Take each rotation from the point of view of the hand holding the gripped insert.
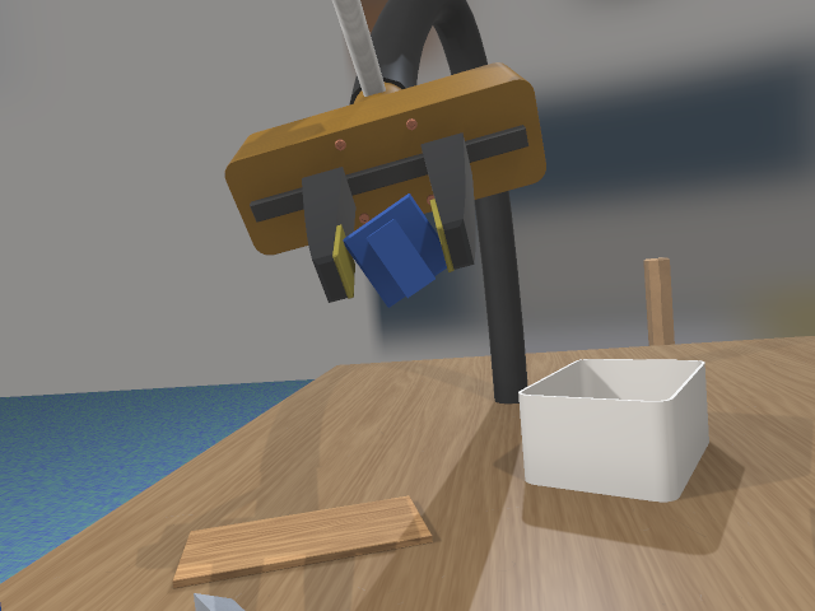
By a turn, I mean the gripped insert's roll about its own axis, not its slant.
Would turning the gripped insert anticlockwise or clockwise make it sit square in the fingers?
Anticlockwise
